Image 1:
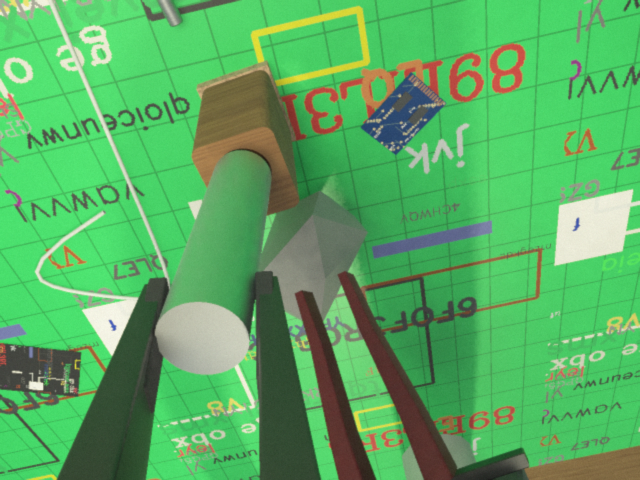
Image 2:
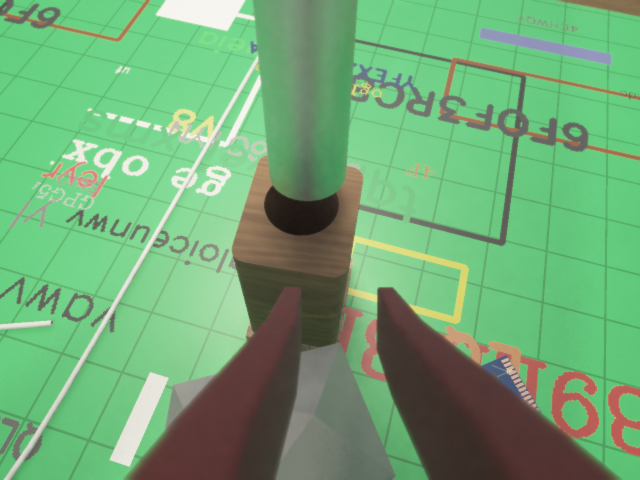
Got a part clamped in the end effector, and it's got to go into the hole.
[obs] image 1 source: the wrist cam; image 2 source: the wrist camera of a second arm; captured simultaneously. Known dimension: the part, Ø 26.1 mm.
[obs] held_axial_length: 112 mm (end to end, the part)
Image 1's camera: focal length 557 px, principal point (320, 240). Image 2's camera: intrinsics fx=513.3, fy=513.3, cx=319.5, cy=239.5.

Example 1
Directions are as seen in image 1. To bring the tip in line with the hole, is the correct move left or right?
right

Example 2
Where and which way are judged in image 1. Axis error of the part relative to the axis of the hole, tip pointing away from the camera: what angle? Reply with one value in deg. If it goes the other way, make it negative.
6

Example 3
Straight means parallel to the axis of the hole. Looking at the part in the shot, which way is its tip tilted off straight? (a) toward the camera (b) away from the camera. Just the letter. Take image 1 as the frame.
b

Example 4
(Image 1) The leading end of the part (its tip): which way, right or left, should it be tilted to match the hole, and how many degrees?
Left, 5°

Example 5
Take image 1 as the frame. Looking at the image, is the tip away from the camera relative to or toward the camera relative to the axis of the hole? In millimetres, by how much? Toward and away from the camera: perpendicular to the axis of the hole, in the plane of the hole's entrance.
toward, 5 mm

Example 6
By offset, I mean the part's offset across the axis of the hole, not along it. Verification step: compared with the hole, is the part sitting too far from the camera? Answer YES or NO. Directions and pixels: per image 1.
NO

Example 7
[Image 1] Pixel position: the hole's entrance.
(244, 173)

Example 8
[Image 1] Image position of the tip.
(242, 177)

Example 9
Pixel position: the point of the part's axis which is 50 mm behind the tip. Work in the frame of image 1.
(229, 231)

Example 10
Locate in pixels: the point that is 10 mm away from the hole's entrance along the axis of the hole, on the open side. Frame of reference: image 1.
(243, 184)

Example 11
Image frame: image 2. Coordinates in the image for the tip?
(307, 172)

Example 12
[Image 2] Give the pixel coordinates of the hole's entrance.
(301, 203)

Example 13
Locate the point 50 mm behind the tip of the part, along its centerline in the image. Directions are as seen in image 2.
(305, 35)

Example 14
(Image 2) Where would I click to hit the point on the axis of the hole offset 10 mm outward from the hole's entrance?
(301, 186)

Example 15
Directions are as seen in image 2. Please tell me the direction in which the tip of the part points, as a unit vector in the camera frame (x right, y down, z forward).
[-0.01, 0.62, 0.79]

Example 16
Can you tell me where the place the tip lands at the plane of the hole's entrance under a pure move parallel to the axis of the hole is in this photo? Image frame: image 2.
(307, 193)

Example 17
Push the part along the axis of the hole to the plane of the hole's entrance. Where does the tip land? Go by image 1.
(242, 164)

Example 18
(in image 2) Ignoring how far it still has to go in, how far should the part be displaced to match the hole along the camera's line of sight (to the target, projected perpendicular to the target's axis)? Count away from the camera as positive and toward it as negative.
-4 mm

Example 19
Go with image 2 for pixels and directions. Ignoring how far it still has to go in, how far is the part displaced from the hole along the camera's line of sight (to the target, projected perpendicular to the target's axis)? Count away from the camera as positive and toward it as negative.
+4 mm

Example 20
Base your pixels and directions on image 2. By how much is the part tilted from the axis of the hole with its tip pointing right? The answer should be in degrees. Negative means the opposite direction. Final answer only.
1
